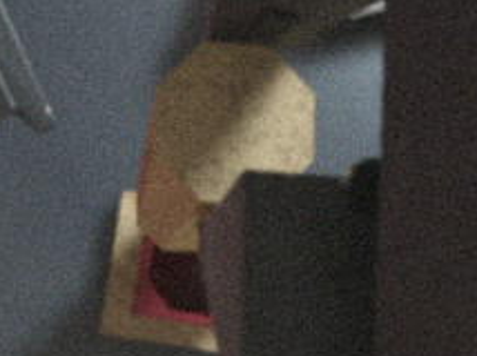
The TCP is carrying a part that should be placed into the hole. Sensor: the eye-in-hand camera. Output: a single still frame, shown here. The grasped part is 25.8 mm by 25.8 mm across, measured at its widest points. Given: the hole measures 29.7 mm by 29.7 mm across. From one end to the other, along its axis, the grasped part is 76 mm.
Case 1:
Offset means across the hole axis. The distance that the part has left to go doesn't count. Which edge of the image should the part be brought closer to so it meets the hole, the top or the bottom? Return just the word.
bottom

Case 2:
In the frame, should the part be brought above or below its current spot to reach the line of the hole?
Below

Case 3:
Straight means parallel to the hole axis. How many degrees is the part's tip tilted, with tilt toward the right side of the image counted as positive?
-2°

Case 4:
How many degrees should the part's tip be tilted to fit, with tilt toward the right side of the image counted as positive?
2°

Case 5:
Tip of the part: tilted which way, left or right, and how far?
2° to the left

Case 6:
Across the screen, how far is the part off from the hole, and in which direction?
6.6 mm to the left

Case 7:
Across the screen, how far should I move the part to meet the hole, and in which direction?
6.6 mm to the right

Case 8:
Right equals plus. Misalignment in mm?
-6.6 mm
